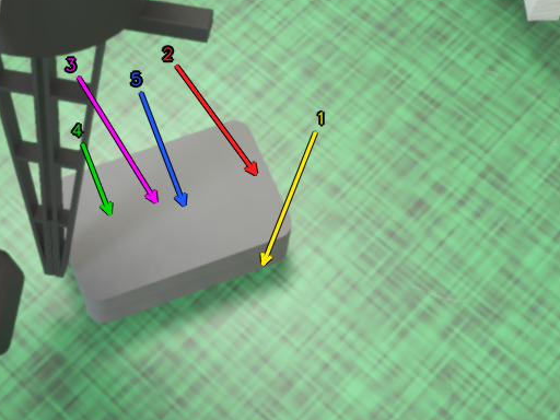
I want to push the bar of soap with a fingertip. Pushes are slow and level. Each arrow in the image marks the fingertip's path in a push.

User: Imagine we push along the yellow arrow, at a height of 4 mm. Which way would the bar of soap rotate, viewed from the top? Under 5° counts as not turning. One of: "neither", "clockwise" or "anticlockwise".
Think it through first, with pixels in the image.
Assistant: The push goes from (315, 133) to (263, 263).
In the image, it goes mostly down.
The center of mass is at (169, 220). Projected to the push's height, it's at (170, 228).
The push's line passes right of the center of mass.
Pushing down, right of the center of mass, turns it clockwise.
Answer: clockwise
